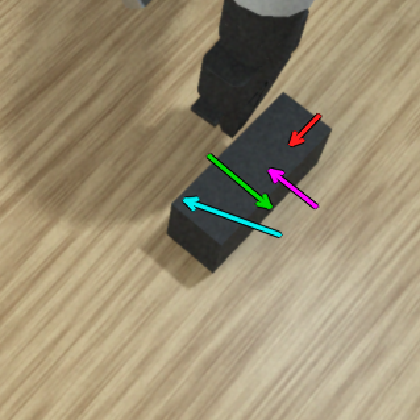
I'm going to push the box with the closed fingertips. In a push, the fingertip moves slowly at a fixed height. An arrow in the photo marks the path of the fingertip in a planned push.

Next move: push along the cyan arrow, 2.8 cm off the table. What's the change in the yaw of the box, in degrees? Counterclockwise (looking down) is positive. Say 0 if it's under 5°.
-42
